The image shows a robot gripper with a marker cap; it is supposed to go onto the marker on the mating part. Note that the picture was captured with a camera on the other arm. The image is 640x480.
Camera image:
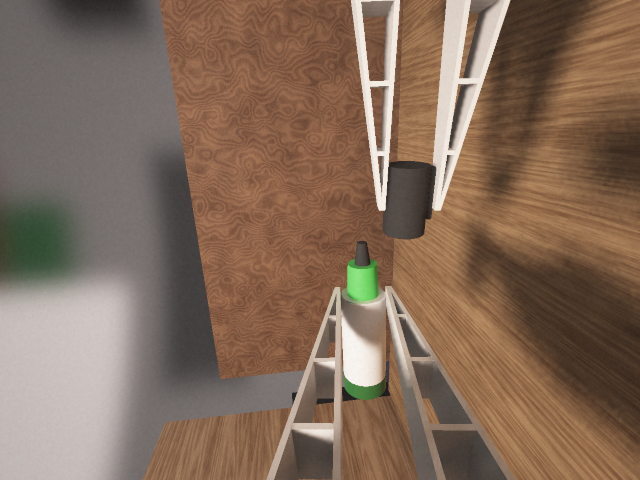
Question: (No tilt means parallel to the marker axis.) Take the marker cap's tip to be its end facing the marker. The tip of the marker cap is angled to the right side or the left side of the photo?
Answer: It is angled to the left side.
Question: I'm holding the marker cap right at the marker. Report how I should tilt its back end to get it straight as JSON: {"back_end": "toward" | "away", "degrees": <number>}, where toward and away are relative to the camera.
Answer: {"back_end": "away", "degrees": 4}
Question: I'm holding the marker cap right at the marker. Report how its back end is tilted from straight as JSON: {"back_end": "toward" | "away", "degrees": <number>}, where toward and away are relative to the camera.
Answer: {"back_end": "toward", "degrees": 4}
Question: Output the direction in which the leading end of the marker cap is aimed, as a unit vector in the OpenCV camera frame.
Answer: [0.02, 0.92, 0.39]
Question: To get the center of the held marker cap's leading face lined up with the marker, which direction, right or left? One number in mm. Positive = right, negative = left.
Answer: -18.7
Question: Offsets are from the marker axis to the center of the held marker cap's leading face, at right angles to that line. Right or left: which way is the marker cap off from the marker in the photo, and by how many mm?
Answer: Right, 18.7 mm
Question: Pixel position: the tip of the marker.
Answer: (361, 242)
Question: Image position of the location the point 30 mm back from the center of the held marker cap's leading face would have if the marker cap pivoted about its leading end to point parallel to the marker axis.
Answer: (404, 166)
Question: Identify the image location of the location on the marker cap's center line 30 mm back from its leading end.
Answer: (408, 167)
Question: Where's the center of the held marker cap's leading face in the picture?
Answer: (403, 231)
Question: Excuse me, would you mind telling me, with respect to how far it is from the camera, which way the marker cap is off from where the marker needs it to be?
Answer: Too far from the camera
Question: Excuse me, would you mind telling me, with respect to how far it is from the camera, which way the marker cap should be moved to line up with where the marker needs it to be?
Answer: Nearer the camera
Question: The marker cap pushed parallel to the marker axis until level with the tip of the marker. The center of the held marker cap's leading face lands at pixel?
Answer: (402, 237)
